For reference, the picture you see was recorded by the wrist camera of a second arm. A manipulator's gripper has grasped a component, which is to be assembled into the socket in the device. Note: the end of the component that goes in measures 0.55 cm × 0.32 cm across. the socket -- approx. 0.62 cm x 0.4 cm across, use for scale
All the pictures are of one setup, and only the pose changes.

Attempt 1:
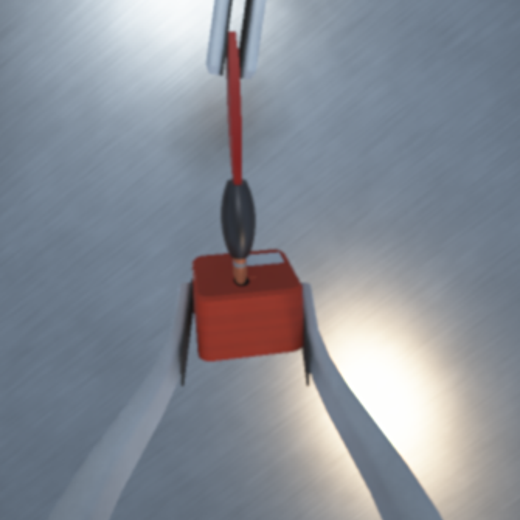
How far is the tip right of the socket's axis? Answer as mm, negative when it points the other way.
-0.3
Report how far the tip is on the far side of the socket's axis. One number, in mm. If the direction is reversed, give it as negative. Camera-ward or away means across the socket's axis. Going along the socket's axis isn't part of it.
0.0
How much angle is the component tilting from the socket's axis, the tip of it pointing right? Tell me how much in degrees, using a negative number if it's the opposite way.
0
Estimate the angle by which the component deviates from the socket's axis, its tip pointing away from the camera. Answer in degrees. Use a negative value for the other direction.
0

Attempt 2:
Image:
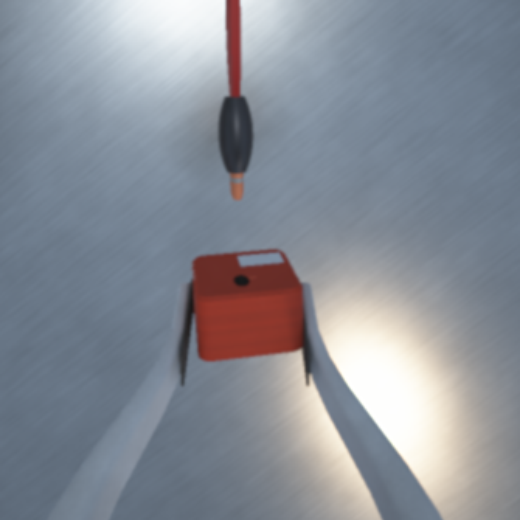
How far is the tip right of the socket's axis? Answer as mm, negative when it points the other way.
-0.4
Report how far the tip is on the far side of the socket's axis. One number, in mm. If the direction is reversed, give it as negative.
+3.1
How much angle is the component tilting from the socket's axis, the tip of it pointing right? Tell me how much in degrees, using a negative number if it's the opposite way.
-1
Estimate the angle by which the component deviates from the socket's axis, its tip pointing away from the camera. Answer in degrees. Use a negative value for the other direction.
-3

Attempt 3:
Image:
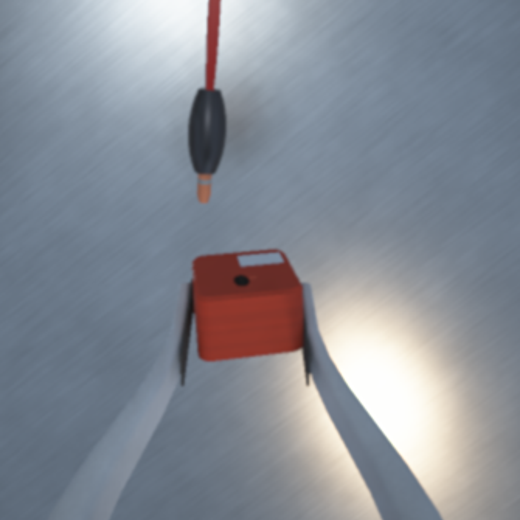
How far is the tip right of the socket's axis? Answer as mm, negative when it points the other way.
-8.1
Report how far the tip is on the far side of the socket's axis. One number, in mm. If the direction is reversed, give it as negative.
-7.1
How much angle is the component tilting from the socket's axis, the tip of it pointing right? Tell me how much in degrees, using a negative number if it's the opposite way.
-6
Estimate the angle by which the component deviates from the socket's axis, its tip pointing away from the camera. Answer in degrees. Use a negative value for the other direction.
-1

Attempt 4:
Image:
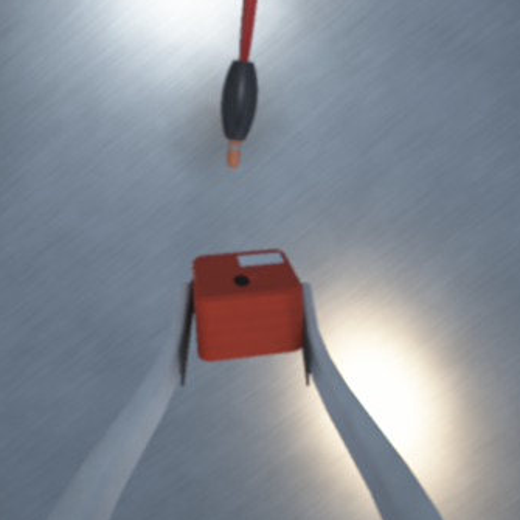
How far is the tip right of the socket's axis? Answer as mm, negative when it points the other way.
-1.2
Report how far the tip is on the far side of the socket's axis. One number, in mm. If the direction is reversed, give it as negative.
+0.8
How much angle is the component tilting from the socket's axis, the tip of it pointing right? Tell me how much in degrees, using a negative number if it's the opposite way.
-8
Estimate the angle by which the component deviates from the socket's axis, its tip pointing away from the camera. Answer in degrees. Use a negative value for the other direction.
-1
